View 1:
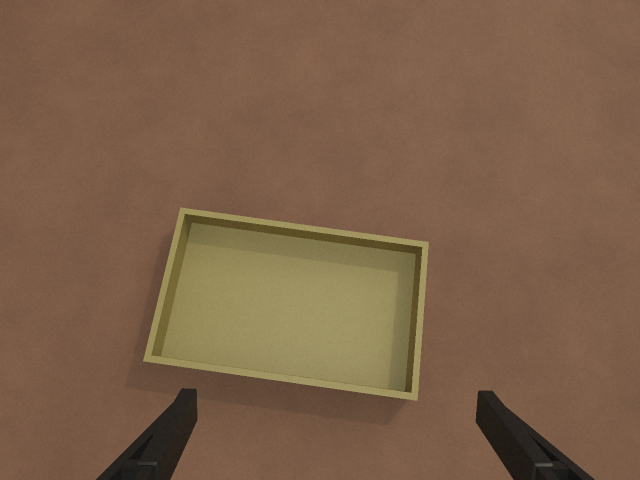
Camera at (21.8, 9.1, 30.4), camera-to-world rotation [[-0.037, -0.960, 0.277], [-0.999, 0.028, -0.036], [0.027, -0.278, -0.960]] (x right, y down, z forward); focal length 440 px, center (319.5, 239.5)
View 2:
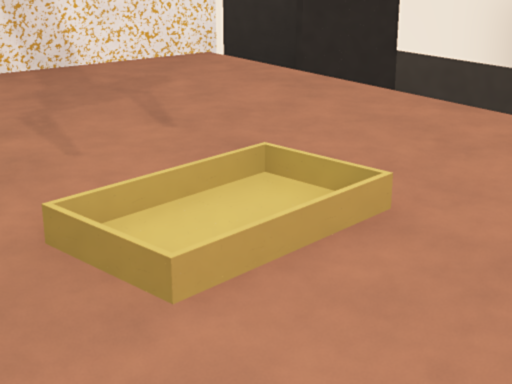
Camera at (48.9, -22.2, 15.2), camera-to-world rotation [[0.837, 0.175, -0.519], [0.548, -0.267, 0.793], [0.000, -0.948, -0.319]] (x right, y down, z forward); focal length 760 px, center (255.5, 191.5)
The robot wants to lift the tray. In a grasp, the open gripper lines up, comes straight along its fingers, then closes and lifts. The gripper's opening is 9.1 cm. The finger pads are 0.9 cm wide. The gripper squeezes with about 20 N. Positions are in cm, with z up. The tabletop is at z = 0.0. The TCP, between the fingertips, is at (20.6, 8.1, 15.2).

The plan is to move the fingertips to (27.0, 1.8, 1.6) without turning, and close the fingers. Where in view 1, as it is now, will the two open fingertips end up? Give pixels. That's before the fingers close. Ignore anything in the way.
(346, 281) and (481, 283)

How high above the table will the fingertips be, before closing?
1.6 cm

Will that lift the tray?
Yes.

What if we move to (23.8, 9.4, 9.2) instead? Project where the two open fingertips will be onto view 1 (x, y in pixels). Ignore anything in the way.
(204, 323) and (395, 325)

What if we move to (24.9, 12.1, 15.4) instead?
(84, 274) and (348, 278)
